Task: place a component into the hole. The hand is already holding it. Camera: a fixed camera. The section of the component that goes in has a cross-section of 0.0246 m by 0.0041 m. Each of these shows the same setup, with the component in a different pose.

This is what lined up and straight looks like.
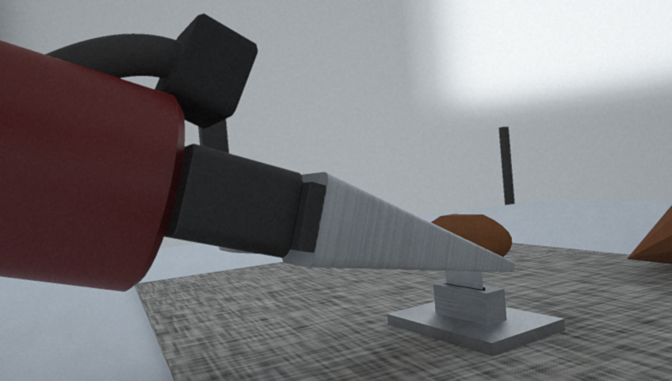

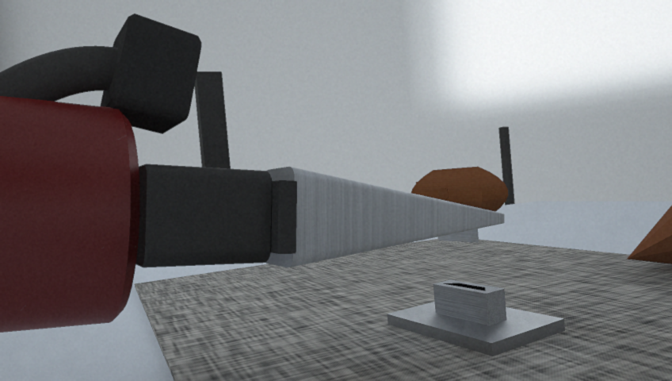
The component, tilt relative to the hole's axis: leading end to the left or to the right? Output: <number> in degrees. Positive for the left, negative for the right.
0
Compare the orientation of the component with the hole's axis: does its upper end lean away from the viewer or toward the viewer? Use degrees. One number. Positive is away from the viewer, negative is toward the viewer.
0
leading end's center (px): (460, 240)
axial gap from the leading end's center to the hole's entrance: 22.9 mm

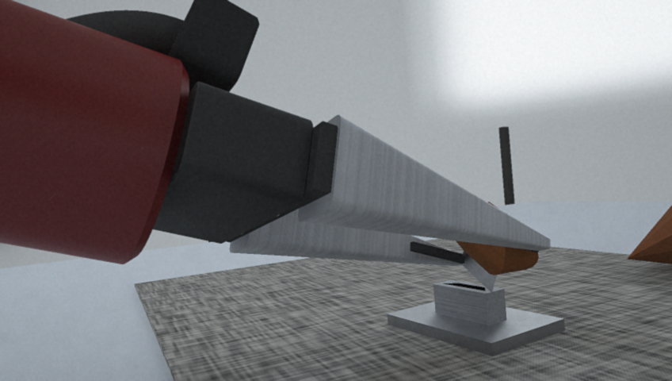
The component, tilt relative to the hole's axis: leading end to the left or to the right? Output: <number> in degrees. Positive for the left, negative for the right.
15
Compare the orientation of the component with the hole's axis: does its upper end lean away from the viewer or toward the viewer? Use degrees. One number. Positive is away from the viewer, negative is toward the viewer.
-22
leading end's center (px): (479, 277)
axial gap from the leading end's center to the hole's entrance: 5.4 mm

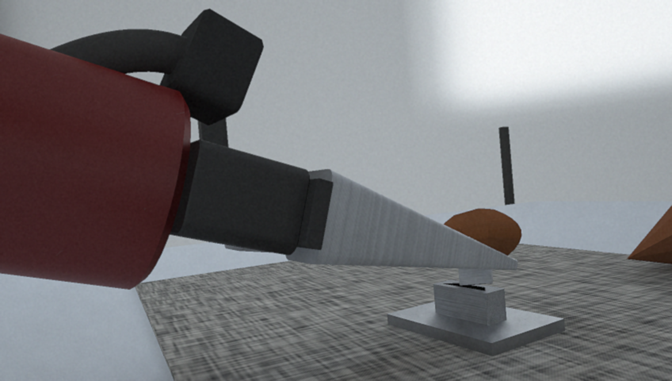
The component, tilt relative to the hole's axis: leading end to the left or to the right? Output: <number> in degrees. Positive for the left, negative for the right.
1
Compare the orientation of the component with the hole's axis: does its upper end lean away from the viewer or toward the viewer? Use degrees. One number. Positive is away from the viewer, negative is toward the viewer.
14
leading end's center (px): (478, 284)
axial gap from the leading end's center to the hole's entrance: 2.0 mm

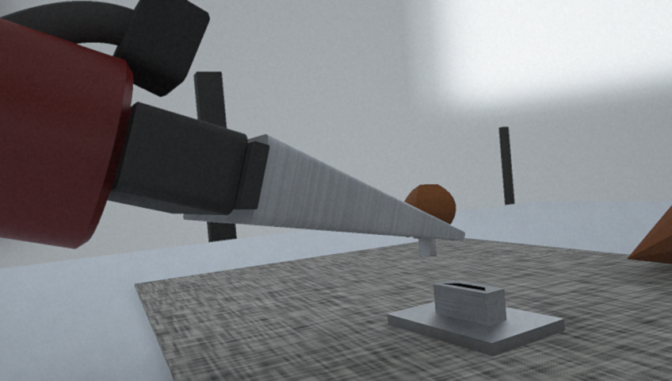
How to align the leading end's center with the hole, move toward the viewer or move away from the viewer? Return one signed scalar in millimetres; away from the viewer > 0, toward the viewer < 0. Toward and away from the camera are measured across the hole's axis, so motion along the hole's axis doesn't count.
-0.1
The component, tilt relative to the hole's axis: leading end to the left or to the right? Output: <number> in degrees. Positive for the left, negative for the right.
1
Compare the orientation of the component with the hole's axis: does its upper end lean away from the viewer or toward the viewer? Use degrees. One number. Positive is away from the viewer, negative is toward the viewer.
9
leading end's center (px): (428, 256)
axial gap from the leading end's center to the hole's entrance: 15.3 mm

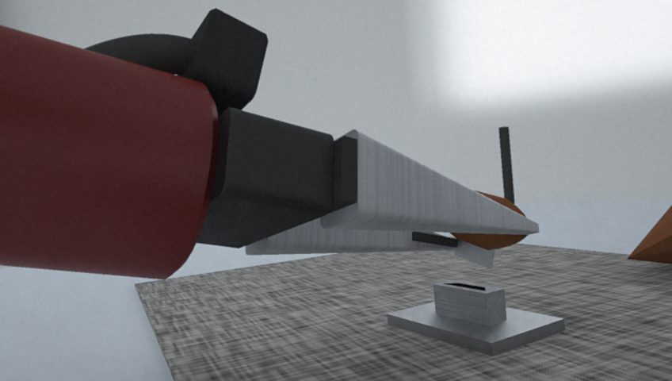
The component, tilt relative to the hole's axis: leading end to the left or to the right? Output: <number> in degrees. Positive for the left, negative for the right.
12
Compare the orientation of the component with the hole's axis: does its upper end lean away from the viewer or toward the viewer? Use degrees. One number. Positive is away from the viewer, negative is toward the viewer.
-7
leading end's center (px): (474, 261)
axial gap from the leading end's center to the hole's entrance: 9.8 mm

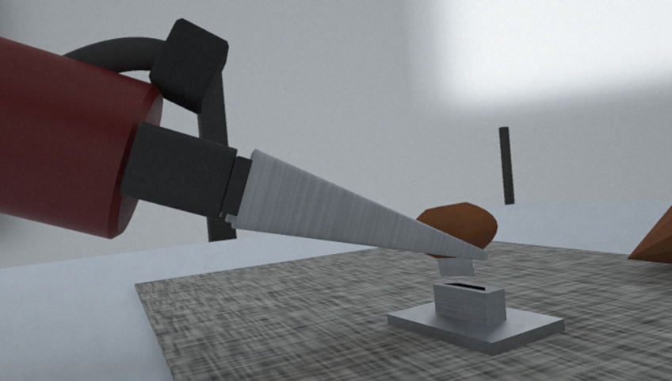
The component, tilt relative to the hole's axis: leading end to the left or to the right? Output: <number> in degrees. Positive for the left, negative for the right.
-7
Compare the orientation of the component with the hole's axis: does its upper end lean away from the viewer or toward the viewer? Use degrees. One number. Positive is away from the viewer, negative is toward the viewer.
2
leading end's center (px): (460, 275)
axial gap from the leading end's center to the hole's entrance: 5.5 mm

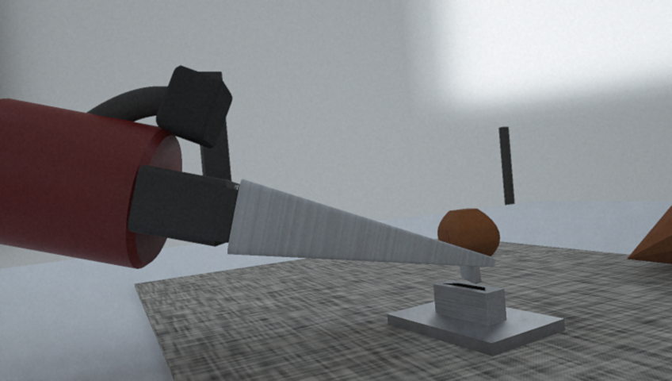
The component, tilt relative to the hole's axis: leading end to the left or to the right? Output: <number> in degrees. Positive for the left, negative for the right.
-3
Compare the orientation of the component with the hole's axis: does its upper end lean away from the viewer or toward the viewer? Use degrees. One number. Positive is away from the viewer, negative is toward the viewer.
2
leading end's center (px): (472, 280)
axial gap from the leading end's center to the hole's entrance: 2.8 mm
